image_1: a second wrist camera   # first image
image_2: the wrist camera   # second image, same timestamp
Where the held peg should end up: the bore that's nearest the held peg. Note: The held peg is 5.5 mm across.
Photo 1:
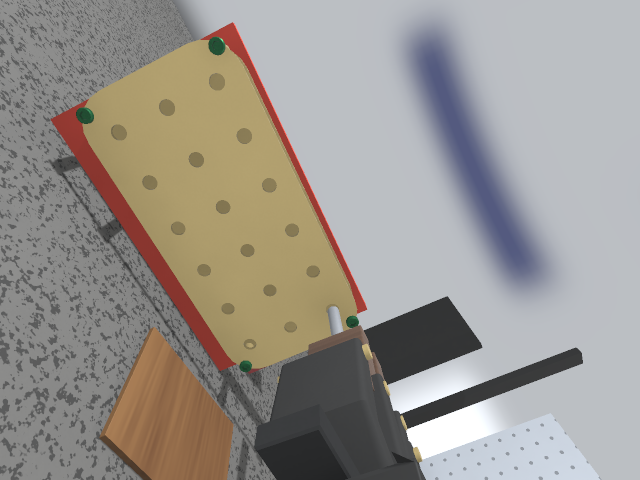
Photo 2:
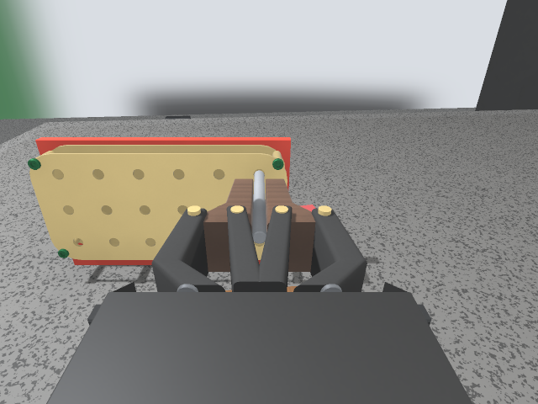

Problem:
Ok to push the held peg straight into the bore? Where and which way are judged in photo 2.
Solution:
Yes. It's lined up and straight, so slide it straight in.
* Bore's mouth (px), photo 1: [332, 309]
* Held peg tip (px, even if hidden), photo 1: [333, 310]
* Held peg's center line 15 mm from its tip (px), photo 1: [336, 328]
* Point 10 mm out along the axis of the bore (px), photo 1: [334, 320]
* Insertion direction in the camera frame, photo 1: [-0.04, -0.35, 0.94]
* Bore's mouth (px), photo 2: [259, 174]
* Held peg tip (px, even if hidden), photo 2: [259, 174]
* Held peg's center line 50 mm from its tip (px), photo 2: [259, 218]
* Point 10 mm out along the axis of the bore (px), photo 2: [259, 181]
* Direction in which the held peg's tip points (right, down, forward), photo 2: [0.00, -0.45, 0.89]
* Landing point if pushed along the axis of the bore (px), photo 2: [259, 173]
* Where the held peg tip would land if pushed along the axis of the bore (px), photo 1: [332, 309]
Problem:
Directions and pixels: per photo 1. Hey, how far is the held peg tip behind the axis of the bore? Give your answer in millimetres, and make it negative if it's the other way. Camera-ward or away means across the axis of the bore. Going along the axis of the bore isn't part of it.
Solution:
-0.1
